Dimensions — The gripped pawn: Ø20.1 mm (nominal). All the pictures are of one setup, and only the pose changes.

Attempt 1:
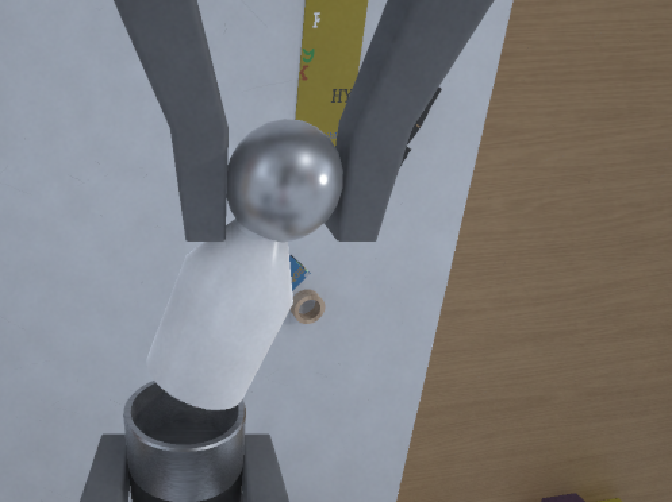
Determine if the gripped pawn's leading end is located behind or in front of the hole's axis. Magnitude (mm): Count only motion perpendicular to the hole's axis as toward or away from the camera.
Behind, 0.4 mm
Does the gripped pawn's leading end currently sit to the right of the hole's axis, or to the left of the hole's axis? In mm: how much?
Right, 2.1 mm
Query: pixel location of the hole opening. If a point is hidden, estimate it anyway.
(184, 407)
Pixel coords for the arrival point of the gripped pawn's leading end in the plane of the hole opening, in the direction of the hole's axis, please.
(195, 406)

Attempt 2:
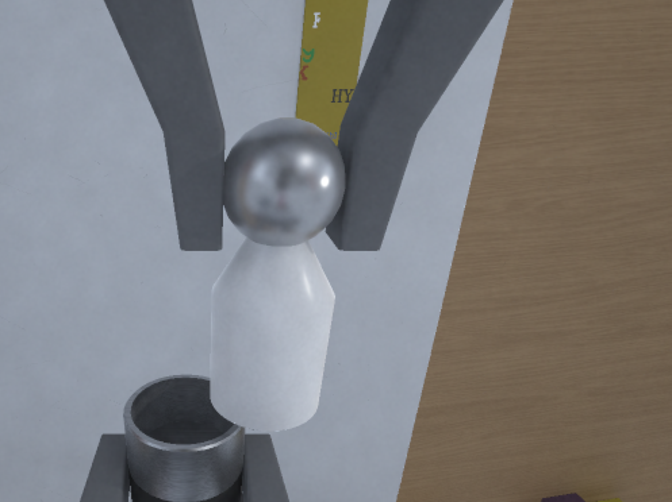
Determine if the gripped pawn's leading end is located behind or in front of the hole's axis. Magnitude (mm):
In front, 3.0 mm
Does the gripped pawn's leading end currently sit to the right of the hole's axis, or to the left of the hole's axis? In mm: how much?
Right, 15.1 mm
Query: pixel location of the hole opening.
(184, 407)
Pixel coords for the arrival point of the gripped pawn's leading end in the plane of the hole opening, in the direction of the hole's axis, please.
(261, 420)

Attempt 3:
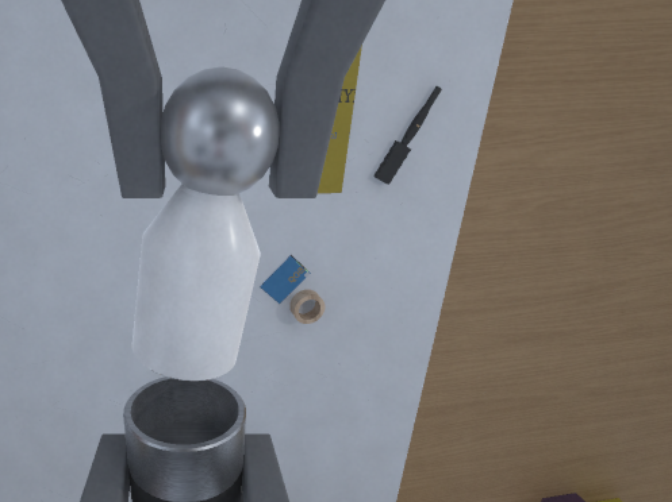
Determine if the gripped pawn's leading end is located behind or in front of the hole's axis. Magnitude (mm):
Behind, 2.1 mm
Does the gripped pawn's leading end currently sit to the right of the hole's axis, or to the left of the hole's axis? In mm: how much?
0.0 mm
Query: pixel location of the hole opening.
(184, 407)
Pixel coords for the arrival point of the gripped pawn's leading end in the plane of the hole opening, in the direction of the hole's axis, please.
(185, 401)

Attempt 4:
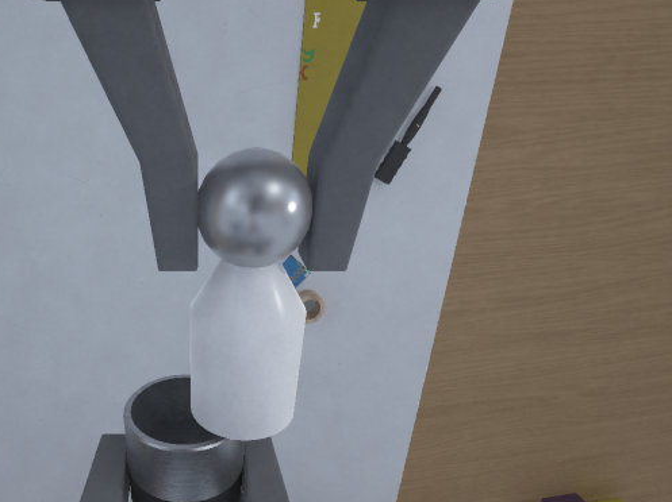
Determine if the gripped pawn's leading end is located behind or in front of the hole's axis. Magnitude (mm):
In front, 1.0 mm
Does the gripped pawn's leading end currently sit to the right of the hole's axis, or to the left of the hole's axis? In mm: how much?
Right, 11.3 mm
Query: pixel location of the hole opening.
(184, 407)
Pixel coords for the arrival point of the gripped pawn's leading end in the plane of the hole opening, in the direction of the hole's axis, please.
(241, 412)

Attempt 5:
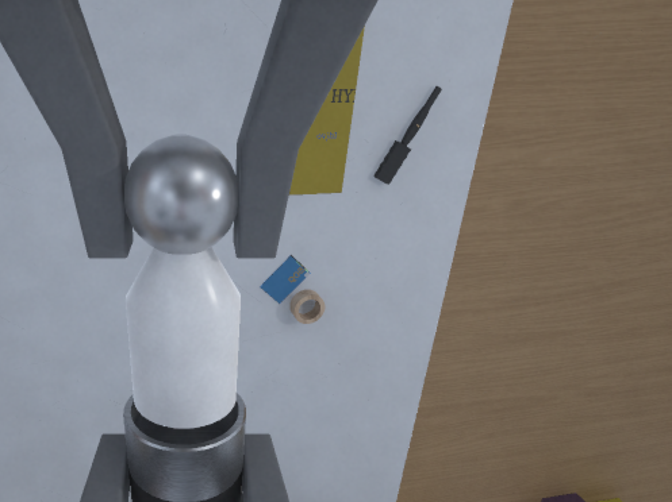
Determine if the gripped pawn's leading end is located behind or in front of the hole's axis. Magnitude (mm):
In front, 0.2 mm
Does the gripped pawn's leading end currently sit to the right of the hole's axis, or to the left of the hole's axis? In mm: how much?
Right, 0.1 mm
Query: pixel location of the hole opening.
(184, 407)
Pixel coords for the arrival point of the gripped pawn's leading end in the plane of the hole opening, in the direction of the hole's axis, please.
(185, 408)

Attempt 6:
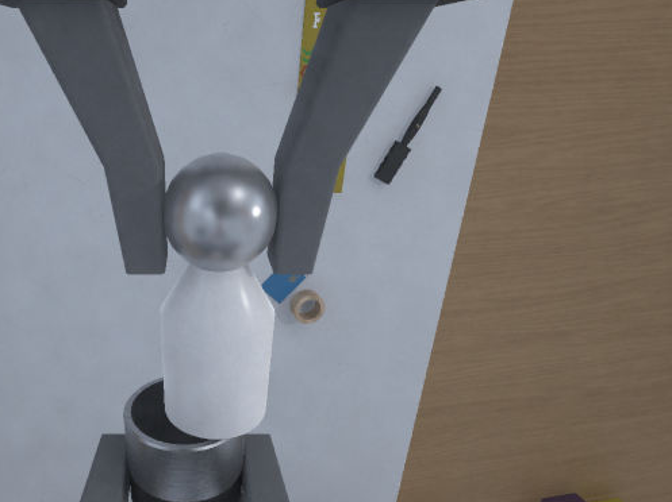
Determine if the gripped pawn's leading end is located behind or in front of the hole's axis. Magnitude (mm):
0.0 mm
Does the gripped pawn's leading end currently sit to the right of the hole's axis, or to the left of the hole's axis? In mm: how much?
Right, 6.0 mm
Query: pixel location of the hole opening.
(184, 407)
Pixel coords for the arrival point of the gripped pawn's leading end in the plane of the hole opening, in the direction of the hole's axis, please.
(214, 407)

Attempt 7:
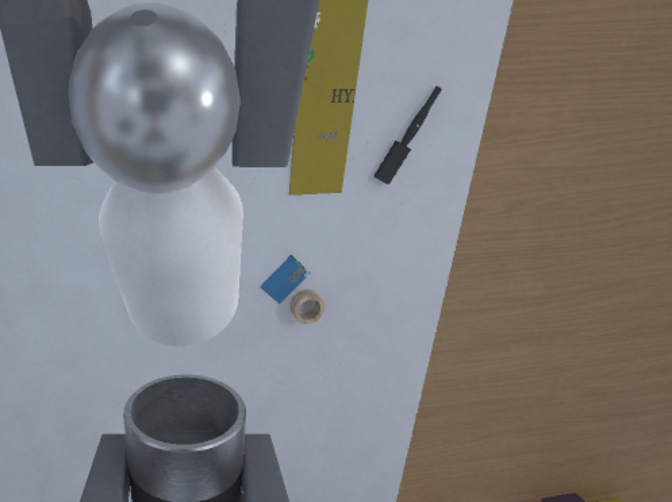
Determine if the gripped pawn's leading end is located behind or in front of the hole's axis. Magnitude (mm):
Behind, 1.8 mm
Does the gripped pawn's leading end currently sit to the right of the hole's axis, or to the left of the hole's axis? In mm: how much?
Left, 0.2 mm
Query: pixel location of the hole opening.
(184, 407)
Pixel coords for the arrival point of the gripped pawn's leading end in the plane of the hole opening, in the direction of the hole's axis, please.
(183, 402)
